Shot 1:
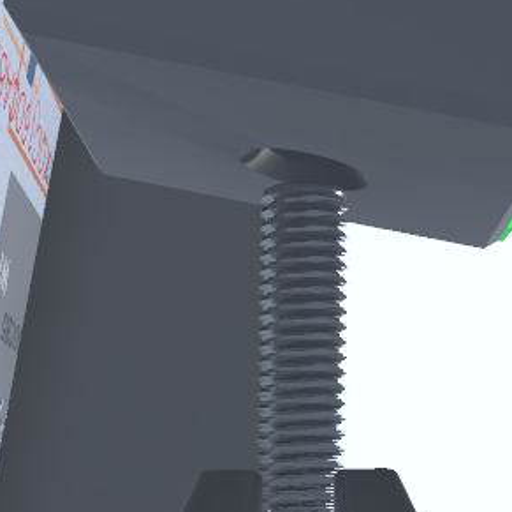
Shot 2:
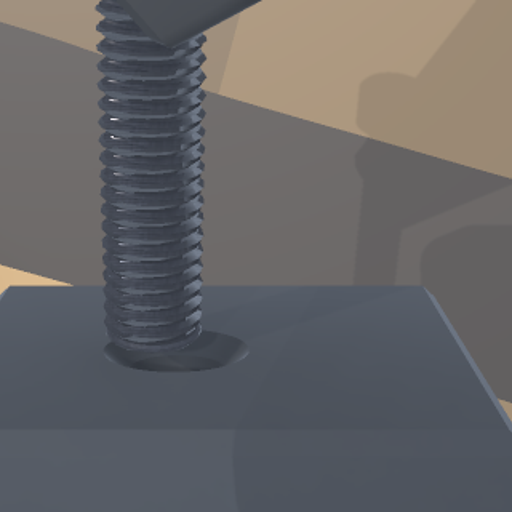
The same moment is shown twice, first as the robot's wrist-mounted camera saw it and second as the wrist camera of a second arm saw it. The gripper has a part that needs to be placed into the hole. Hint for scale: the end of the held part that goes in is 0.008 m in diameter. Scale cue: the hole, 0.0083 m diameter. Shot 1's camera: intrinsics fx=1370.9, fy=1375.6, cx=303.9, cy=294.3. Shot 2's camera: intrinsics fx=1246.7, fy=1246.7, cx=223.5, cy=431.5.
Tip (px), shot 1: (304, 192)
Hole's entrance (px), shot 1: (304, 170)
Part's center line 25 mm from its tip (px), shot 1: (299, 471)
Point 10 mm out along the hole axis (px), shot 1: (281, 278)
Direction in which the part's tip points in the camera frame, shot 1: [0.02, -0.98, 0.19]
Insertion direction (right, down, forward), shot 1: [0.20, -0.97, 0.16]
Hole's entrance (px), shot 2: (176, 349)
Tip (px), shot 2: (153, 332)
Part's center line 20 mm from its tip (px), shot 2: (151, 86)
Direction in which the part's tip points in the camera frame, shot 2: [-0.02, 0.85, 0.52]
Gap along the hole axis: 2 mm
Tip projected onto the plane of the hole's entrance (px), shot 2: (153, 350)
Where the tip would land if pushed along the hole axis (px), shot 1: (307, 176)
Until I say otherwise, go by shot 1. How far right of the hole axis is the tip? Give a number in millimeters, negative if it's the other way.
0
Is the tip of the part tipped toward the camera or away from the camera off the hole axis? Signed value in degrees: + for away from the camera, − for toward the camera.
+2.0
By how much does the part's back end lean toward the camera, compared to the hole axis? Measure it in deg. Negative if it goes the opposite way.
+2.0
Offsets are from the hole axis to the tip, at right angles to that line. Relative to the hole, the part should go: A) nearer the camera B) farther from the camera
A
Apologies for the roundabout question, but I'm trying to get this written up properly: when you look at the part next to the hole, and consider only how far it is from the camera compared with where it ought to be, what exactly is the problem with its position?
It's too far from the camera
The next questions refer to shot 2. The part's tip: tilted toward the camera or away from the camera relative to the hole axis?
Away
